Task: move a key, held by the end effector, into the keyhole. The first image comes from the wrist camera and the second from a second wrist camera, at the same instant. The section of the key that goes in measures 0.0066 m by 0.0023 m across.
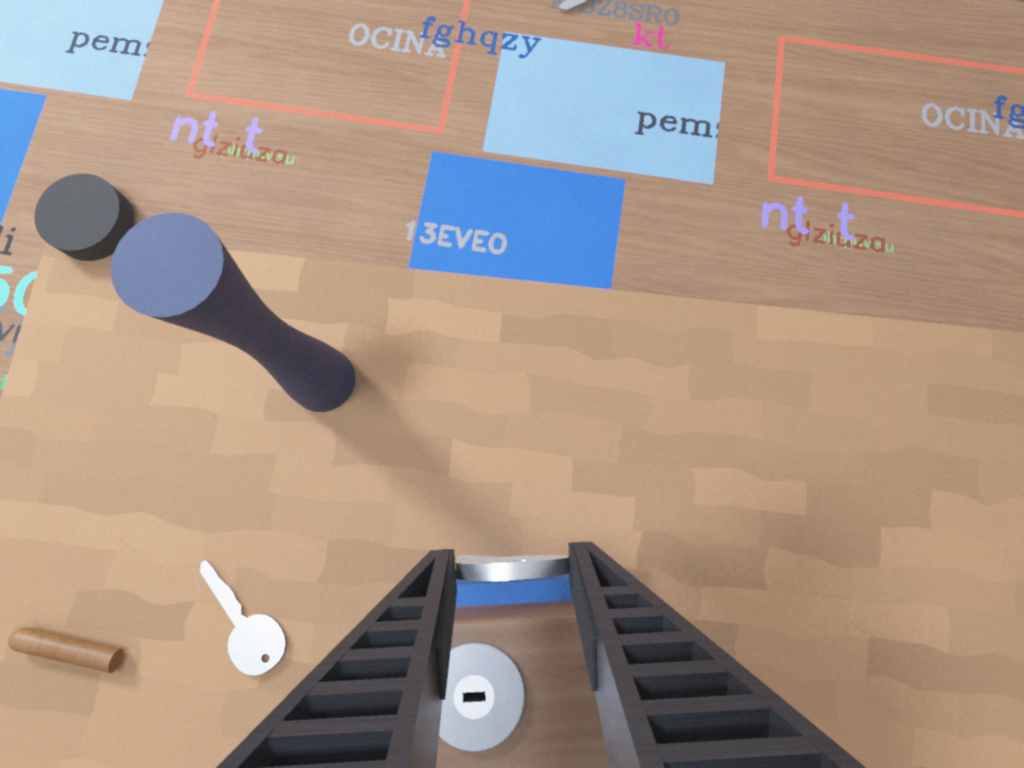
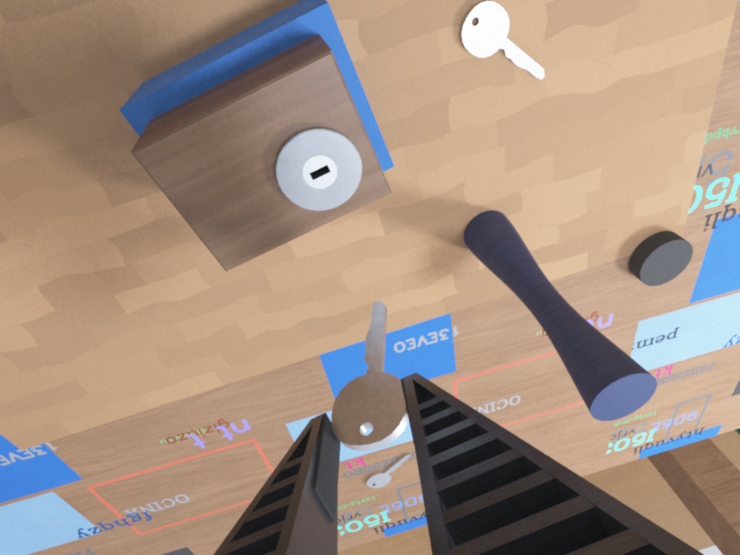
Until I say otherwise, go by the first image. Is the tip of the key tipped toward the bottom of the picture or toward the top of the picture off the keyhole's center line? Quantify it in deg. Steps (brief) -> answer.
Tip at x=465, y=559
50 mm back along its center line: x=520, y=568
If it were straight, that would be at x=449, y=574
The difference has a component of 5.4 px toward the top of the picture
At about 5.09 px/mm, that's 5.4 / 5.09 = 1.1 mm
Its back end leans asin(1.1 / 50) = 1° that way, so its tip points toward the bottom of the picture
=> 1 degree down

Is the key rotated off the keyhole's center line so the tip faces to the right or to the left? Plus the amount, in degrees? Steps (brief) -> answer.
Tip at x=465, y=559
50 mm back along its center line: x=520, y=568
If it were straight, that would be at x=449, y=574
The difference has a component of 70.7 px to the right
At about 4.89 px/mm, that's 70.7 / 4.89 = 14.5 mm
Its back end leans asin(14.5 / 50) = 17° that way, so its tip points to the left
=> 17 degrees left

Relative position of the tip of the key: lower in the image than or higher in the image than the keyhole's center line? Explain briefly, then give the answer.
Tip at x=465, y=559, keyhole at x=474, y=696
Gap along the axis ≈ 29.4 mm
Pushed straight in, it lands at x=472, y=553
Its miss has a component of 143.0 px toward the top of the picture
Scale that way ≈ 3.32 px/mm
Offset = 143.0 / 3.32 = 43.1 mm
=> Higher
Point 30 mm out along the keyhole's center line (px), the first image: x=467, y=728
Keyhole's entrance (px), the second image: x=320, y=172
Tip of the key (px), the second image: x=378, y=303
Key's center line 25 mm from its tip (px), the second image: x=374, y=357
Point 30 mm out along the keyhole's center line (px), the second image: x=331, y=209
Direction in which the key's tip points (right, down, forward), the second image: [0.07, -0.67, 0.74]
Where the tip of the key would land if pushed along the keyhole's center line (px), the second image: x=363, y=260

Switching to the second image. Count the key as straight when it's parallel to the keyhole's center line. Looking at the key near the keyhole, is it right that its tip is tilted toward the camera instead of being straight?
Yes

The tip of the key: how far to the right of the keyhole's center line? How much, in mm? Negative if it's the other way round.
5.2

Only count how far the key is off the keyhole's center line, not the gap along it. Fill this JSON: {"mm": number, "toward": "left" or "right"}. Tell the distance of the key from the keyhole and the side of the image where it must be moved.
{"mm": 5.2, "toward": "left"}
